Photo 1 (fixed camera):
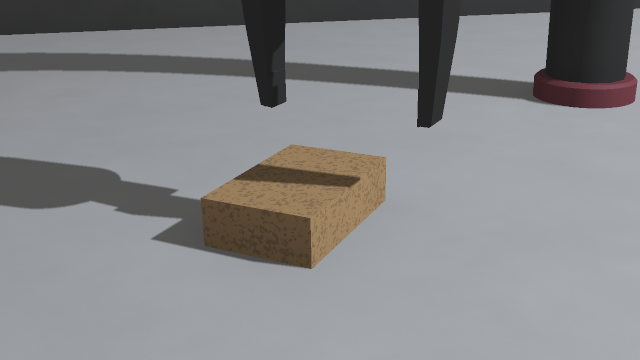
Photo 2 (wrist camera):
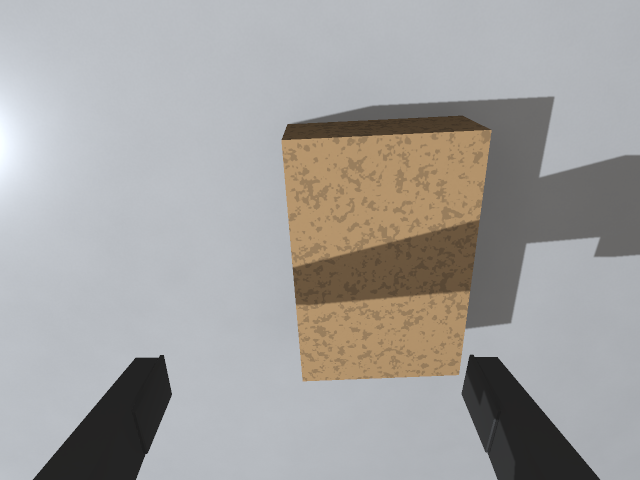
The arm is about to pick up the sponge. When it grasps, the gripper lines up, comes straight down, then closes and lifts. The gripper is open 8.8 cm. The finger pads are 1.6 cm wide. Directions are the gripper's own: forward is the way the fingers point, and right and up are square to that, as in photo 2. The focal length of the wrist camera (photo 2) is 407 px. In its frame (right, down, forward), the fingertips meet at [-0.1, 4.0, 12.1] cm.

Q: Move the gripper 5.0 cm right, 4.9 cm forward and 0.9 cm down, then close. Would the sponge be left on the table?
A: Yes

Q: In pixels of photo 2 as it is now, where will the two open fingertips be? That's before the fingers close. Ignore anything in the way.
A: [332, 305] and [543, 304]
